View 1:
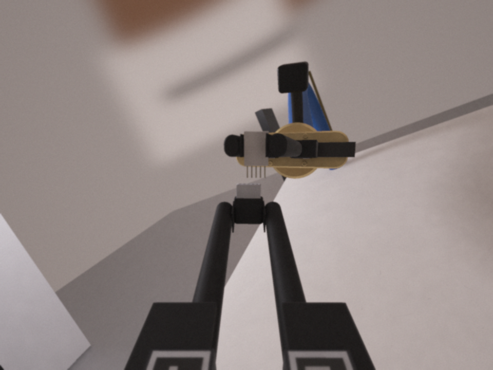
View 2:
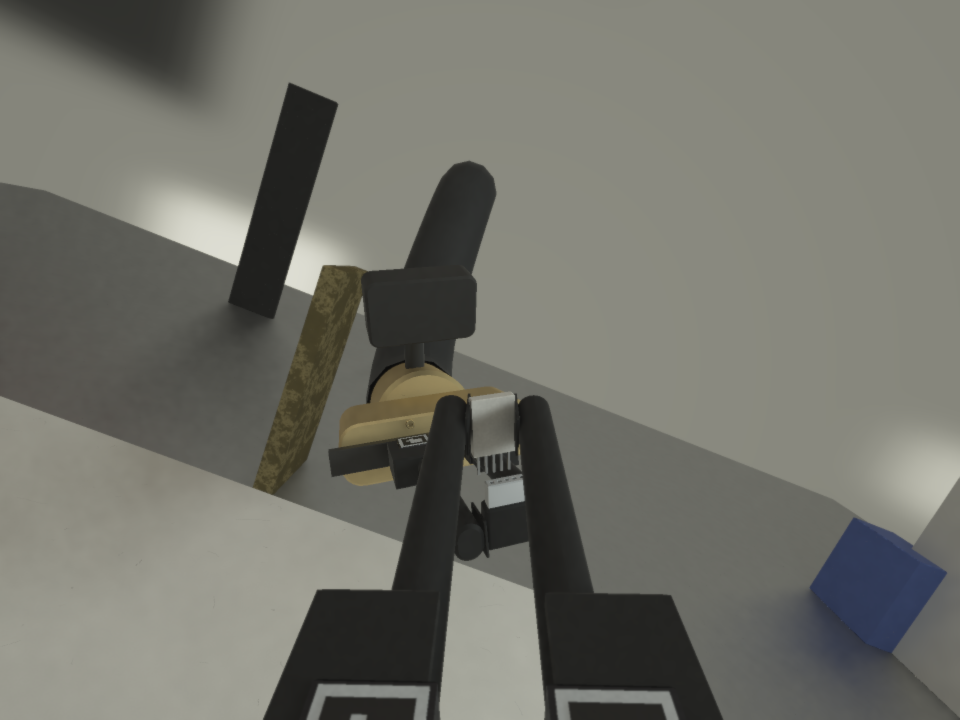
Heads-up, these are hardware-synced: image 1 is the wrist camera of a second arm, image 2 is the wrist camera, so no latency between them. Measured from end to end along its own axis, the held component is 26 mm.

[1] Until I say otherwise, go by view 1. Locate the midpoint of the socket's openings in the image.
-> (248, 184)
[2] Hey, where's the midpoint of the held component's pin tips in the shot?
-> (256, 177)
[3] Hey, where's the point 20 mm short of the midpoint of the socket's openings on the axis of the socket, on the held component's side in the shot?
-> (248, 149)
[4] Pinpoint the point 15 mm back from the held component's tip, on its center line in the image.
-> (256, 151)
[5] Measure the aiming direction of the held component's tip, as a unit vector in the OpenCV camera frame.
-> [0.00, 0.97, 0.22]
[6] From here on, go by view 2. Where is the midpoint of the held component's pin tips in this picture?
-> (494, 471)
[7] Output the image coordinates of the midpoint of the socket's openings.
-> (506, 479)
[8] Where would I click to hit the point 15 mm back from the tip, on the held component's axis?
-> (492, 429)
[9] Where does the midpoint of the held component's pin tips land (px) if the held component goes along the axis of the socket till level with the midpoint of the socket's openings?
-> (494, 481)
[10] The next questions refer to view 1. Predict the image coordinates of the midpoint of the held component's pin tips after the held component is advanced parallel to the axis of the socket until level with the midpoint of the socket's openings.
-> (255, 184)
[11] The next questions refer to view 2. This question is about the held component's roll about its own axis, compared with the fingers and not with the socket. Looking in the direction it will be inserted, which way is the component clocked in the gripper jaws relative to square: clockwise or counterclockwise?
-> Counterclockwise
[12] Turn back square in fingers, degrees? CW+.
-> +17°
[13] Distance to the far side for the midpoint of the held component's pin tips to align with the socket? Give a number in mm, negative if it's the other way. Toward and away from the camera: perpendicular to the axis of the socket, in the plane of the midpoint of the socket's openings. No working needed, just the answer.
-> 1
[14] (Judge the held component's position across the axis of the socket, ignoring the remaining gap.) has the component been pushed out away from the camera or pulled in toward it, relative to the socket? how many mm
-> pulled in toward the camera, 1 mm
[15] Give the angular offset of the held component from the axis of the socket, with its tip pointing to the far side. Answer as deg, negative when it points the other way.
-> 0
